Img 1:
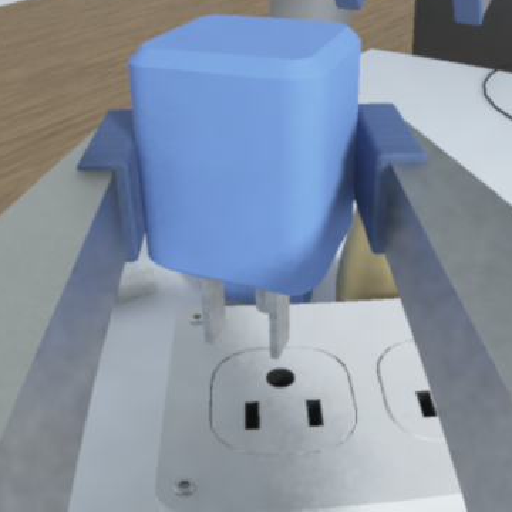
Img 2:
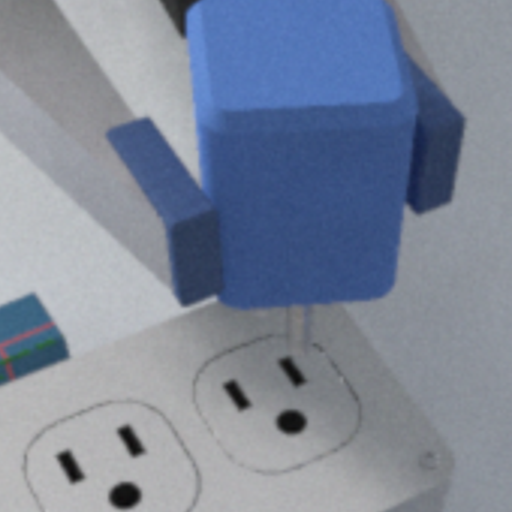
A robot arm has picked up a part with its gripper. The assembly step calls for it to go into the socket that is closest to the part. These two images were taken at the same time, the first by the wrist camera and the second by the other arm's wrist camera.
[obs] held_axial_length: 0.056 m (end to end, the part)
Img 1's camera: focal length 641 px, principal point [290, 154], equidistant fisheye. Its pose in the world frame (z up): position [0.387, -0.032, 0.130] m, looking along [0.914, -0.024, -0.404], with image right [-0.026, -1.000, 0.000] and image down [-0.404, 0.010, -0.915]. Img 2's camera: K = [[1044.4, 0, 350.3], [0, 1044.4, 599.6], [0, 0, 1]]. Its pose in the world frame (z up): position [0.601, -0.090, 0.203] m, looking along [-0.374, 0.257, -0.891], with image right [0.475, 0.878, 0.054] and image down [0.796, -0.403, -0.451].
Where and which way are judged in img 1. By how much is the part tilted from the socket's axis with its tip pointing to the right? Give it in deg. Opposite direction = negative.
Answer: 0
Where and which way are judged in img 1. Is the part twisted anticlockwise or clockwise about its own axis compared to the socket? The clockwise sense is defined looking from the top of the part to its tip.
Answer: clockwise
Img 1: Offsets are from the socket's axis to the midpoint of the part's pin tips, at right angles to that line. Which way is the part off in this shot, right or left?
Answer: It's off to the left.
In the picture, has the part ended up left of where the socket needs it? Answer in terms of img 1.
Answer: Yes
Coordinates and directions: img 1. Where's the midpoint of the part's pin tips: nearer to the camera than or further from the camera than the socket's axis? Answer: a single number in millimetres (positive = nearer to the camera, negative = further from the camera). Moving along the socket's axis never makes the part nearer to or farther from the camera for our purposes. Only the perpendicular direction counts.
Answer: 0.5
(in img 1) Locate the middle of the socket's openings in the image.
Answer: [282, 396]
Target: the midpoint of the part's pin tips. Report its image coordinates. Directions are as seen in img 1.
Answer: [257, 325]
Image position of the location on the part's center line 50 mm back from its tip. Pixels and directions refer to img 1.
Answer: [250, 70]
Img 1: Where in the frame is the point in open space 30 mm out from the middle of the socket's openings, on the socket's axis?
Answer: [280, 282]
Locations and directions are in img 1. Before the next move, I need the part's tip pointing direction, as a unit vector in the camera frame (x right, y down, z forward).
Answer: [0.00, 0.91, 0.40]
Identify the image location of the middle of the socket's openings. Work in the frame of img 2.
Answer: [277, 401]
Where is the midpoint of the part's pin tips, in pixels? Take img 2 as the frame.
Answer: [296, 323]
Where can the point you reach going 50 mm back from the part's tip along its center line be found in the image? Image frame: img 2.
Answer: [299, 83]
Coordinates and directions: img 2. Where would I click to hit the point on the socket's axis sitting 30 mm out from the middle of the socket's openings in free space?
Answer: [275, 295]
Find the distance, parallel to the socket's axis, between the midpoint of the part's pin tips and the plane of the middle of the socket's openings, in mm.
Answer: 20.1 mm
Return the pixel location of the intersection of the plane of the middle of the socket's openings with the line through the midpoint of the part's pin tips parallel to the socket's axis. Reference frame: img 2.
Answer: [296, 391]
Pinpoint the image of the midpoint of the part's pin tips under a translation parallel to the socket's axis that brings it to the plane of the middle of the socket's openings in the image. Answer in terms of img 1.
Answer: [260, 398]
